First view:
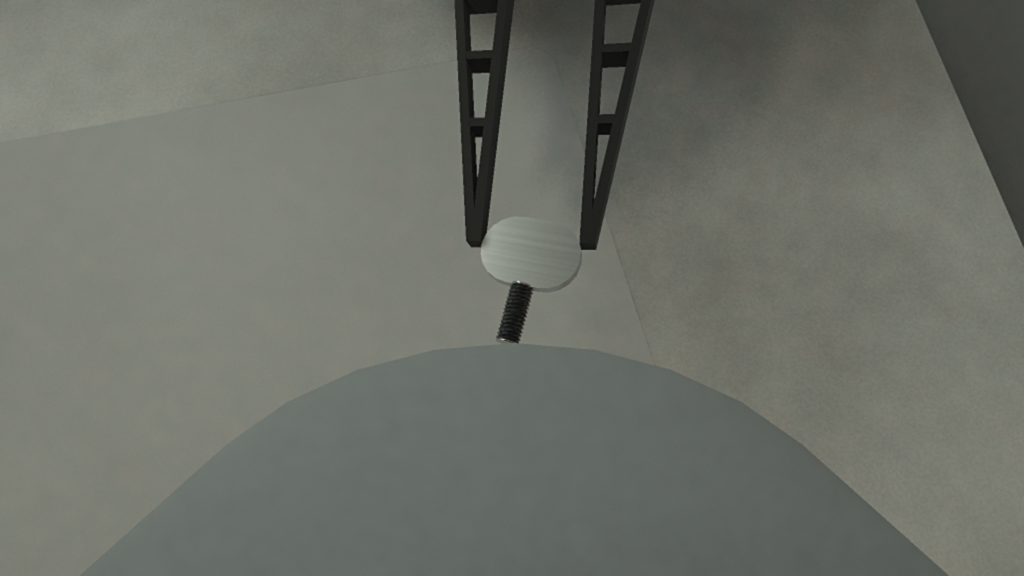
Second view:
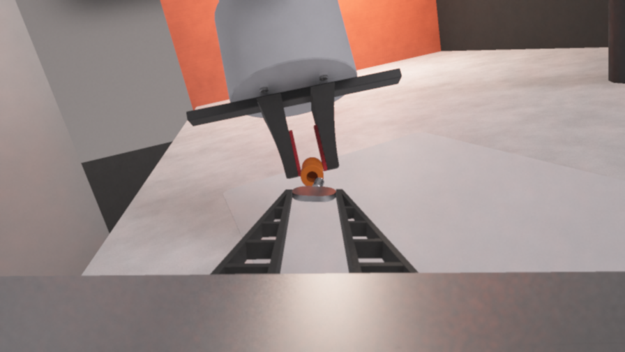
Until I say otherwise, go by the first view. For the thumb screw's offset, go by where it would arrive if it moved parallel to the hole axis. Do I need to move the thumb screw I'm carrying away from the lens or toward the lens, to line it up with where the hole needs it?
I need to move it toward the lens.

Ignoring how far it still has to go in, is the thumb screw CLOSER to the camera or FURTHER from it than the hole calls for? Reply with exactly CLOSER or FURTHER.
FURTHER

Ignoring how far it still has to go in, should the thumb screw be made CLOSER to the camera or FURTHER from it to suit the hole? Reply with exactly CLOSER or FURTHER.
CLOSER

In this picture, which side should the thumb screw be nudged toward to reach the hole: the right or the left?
It should be nudged toward the right.

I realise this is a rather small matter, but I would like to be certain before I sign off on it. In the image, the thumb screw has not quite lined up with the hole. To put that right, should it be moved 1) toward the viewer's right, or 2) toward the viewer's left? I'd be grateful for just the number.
1

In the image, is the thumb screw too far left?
Yes

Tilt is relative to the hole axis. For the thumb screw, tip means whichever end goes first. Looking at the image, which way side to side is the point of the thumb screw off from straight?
Left

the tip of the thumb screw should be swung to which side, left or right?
right
